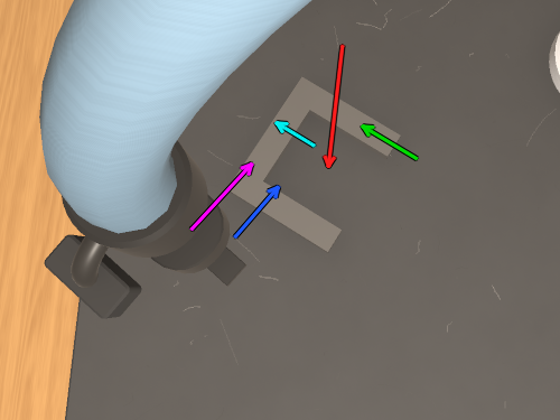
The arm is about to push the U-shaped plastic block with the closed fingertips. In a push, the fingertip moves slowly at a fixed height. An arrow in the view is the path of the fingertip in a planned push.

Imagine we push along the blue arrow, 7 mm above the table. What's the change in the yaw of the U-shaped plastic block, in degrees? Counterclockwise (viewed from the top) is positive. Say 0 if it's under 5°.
0
